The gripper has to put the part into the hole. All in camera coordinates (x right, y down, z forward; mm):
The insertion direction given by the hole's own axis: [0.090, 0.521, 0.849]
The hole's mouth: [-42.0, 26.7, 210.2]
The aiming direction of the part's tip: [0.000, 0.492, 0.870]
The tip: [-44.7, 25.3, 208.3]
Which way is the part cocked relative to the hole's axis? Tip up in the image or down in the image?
up
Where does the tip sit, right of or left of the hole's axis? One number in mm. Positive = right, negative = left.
-2.4
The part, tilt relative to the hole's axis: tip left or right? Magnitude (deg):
left, 5°
